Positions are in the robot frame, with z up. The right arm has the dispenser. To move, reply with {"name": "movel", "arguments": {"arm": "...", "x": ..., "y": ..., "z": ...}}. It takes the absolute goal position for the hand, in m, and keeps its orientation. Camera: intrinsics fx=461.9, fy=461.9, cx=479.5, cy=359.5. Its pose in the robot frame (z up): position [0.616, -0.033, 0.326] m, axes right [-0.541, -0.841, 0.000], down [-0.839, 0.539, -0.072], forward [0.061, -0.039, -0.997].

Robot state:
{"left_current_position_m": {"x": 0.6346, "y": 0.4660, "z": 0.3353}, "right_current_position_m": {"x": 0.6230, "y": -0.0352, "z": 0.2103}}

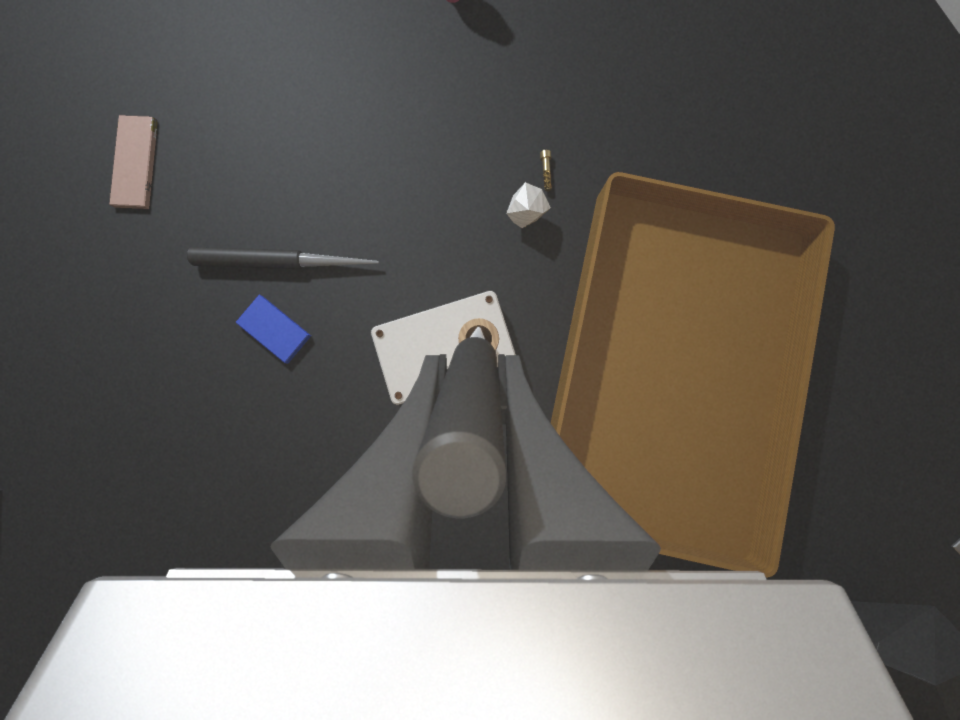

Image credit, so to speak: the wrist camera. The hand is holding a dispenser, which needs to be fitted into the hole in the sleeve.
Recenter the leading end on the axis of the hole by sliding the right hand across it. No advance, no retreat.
{"name": "movel", "arguments": {"arm": "right", "x": 0.6243, "y": -0.0359, "z": 0.2103}}
